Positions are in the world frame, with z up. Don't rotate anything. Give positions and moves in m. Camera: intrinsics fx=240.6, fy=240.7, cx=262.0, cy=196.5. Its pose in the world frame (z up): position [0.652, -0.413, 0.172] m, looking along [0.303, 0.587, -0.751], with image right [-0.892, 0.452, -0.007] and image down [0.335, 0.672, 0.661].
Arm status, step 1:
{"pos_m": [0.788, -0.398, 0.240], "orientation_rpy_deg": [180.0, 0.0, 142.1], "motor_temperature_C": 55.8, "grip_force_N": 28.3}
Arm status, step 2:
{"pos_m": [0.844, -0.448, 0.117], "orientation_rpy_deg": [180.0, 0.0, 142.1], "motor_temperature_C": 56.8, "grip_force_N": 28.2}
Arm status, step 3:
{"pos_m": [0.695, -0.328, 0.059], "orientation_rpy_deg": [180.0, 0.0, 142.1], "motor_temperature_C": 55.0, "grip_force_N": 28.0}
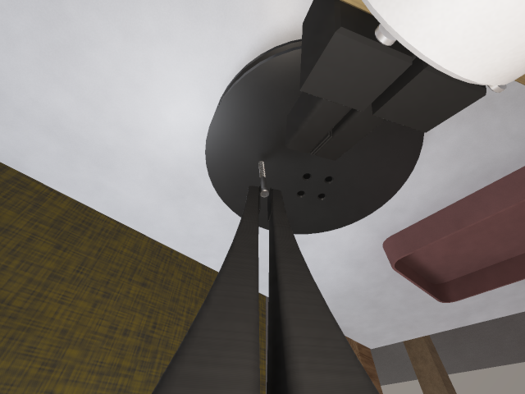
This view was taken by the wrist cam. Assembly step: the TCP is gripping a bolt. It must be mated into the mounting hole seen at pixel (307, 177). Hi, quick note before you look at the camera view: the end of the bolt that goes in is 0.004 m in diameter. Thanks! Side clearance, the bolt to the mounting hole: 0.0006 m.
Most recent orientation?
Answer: [180.0, 0.0, 142.1]
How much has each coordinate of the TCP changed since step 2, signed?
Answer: [-0.149, 0.120, -0.058]
